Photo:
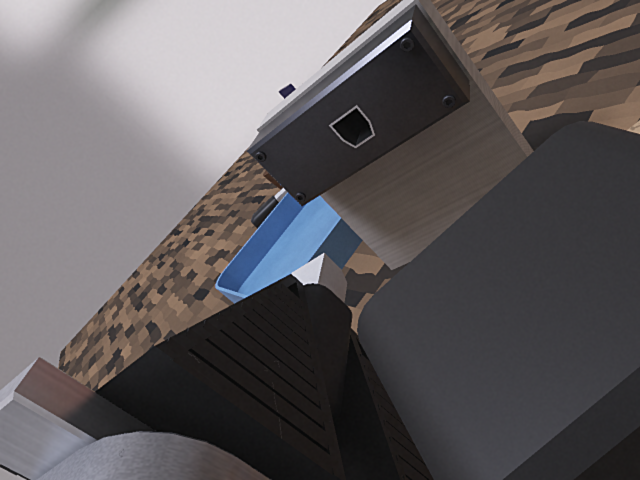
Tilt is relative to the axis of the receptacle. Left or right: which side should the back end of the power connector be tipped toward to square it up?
Left
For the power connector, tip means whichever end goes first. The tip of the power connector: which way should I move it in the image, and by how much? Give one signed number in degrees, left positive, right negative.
-4°
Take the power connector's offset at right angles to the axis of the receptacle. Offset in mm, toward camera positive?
-4.1 mm
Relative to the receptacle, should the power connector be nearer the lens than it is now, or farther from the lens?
Nearer
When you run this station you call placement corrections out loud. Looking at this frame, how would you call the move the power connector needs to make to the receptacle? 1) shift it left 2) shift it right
1
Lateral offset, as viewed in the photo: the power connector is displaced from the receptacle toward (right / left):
Right
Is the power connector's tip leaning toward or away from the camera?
It's leaning away from the camera.
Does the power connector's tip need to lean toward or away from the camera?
It needs to lean toward the camera.
